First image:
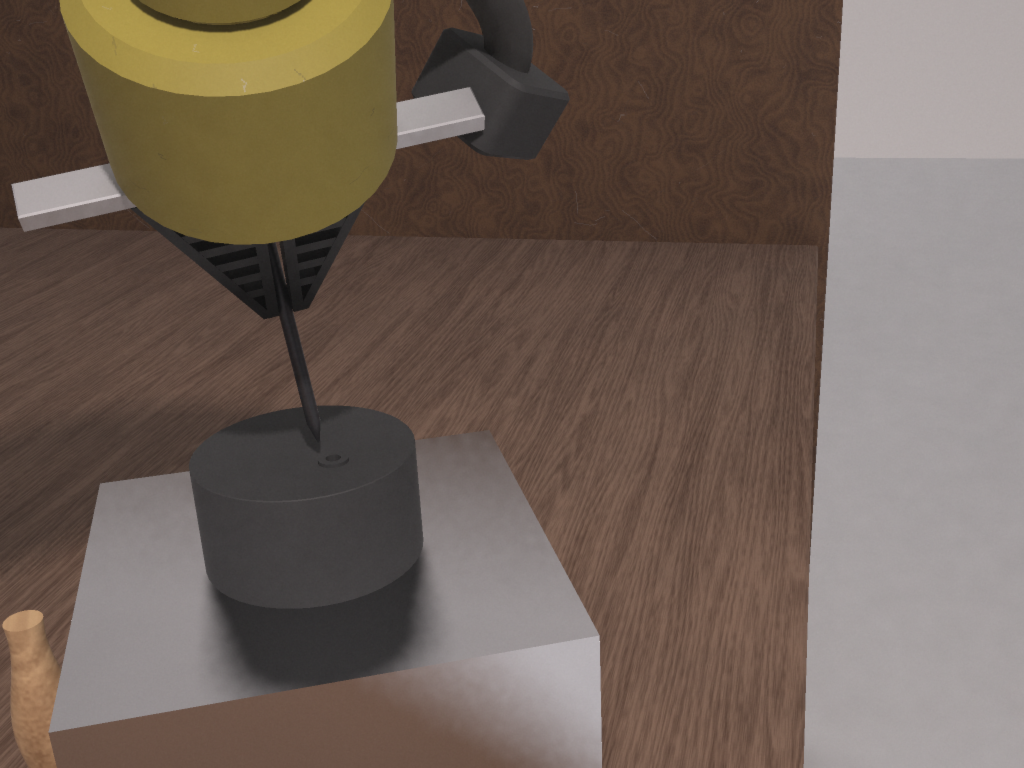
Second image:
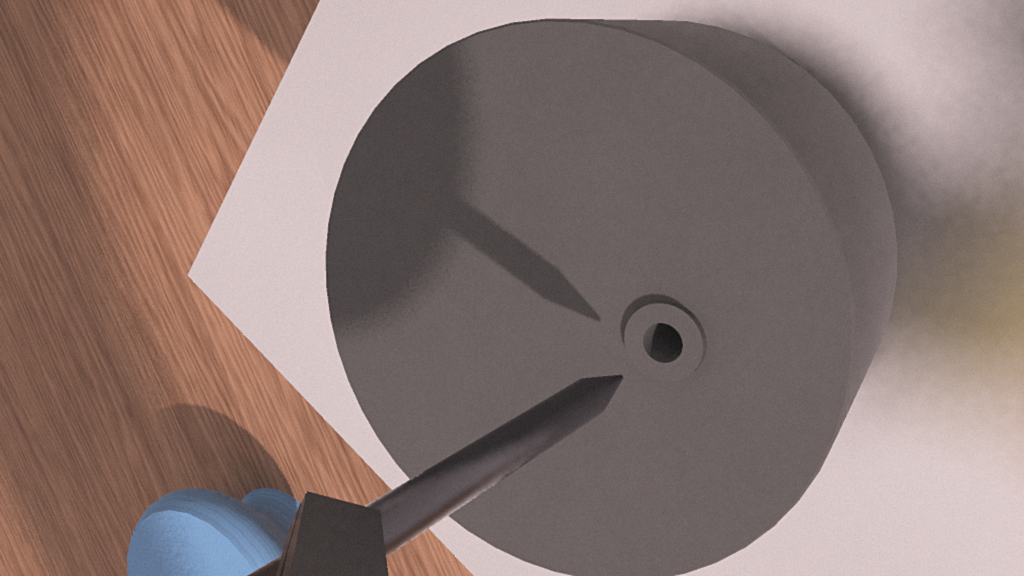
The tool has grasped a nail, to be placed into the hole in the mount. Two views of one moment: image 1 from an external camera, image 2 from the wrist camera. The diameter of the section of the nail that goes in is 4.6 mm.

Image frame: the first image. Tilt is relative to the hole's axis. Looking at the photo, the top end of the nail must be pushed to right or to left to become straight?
right

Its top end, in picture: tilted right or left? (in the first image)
left

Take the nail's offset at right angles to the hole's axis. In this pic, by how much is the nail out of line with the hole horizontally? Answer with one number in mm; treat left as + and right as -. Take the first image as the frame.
+4.0 mm

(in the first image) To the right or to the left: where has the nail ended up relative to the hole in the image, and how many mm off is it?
To the left, 4.0 mm

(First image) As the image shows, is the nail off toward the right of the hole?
No

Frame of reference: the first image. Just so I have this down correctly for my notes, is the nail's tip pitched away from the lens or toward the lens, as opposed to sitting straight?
Toward

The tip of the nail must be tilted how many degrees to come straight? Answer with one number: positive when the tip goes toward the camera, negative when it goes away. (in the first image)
-6°

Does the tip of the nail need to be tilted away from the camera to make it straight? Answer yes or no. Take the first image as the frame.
yes
